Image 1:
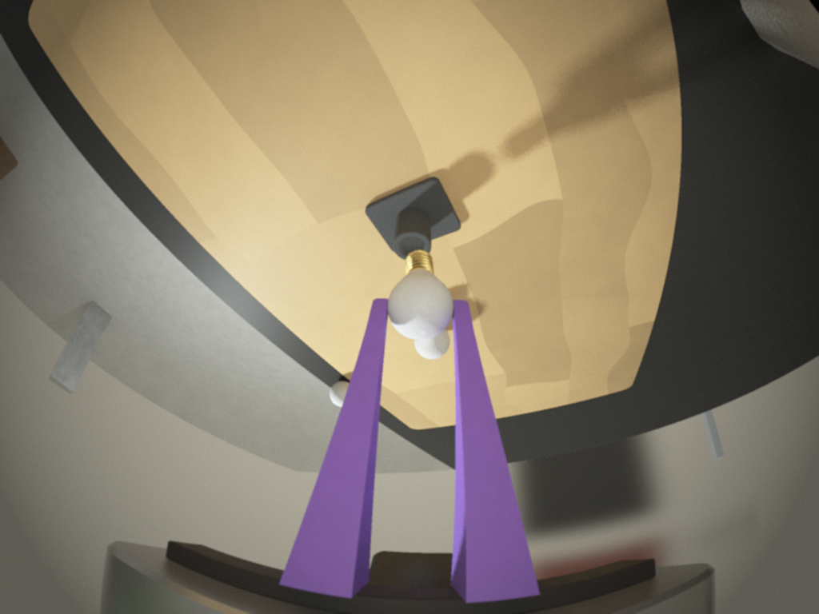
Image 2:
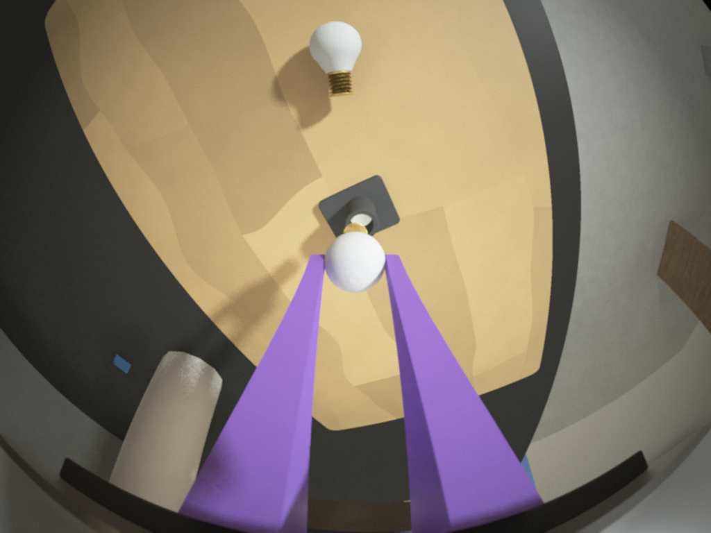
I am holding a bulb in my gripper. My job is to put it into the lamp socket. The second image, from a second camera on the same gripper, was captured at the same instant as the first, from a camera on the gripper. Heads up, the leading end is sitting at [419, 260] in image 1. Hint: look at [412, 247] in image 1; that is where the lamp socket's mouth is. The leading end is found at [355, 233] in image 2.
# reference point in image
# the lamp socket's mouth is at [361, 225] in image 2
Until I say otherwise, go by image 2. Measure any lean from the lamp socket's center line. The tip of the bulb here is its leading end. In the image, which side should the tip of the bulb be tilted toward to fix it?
Left
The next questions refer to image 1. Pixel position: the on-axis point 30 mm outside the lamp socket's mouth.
[409, 295]
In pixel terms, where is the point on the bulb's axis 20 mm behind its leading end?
[420, 293]
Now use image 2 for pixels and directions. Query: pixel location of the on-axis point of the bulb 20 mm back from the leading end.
[354, 253]
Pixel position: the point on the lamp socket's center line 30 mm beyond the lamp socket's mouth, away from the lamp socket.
[364, 254]
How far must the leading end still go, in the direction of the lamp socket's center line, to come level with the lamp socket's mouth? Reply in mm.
9.0 mm
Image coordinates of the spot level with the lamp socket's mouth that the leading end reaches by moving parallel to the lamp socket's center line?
[354, 225]
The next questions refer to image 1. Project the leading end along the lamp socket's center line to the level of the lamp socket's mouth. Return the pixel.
[419, 247]
